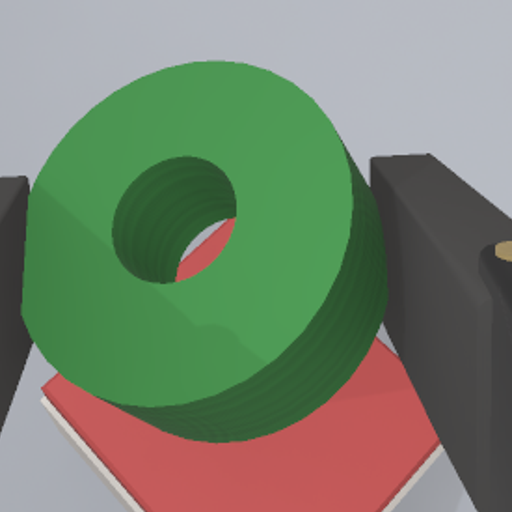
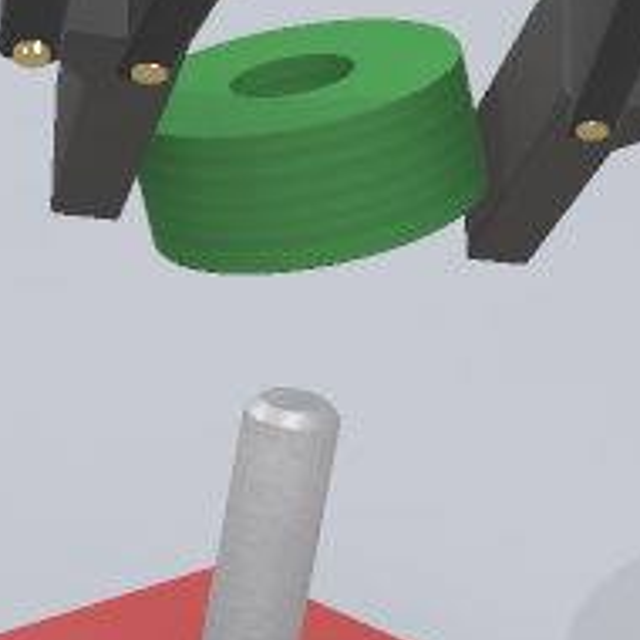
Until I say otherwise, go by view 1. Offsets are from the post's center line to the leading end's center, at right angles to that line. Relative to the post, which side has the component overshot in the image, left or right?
Left
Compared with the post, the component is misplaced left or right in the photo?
Left
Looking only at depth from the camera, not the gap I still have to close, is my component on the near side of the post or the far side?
It's on the near side.
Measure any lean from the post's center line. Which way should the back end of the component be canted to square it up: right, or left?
It should be canted right.
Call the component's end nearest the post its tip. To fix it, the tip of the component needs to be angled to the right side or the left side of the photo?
It needs to be angled to the left side.
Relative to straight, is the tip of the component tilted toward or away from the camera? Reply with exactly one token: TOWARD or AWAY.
AWAY
